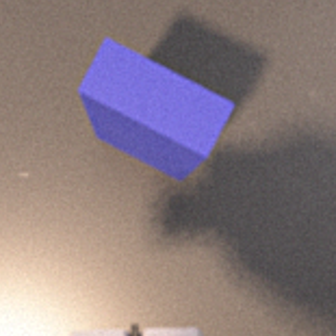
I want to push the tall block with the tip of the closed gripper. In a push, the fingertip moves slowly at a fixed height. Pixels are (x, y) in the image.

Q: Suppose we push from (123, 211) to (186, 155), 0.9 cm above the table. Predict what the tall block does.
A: It slides, and turns counterclockwise by about 35° (seen from above).
